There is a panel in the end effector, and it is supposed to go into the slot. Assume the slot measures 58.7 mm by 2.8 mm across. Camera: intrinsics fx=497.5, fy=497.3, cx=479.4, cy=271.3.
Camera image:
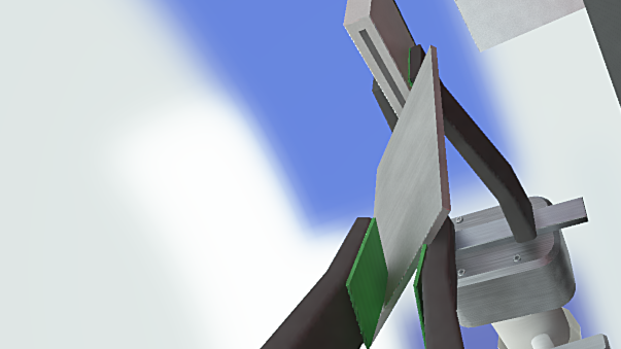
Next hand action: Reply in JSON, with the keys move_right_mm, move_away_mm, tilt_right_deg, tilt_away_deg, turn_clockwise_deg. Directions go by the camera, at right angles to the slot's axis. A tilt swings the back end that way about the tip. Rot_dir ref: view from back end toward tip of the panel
{"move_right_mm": -2.4, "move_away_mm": -1.4, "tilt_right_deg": 0, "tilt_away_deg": 9, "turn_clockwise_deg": -47}
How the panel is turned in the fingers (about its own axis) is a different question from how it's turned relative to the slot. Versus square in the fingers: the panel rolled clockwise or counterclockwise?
clockwise
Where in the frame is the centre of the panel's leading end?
[404, 113]
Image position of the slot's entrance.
[398, 95]
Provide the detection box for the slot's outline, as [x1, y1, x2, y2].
[358, 28, 430, 148]
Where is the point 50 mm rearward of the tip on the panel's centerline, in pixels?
[403, 189]
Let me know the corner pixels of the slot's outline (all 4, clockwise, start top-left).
[358, 31], [365, 28], [430, 146], [425, 148]
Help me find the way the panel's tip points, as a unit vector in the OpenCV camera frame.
[-0.10, -0.72, 0.69]
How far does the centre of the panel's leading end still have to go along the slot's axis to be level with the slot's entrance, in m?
0.009 m
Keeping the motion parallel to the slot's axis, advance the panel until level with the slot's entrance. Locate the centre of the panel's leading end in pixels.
[404, 98]
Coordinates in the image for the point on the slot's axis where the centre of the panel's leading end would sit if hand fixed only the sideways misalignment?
[398, 109]
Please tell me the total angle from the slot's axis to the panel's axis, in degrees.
9.0°
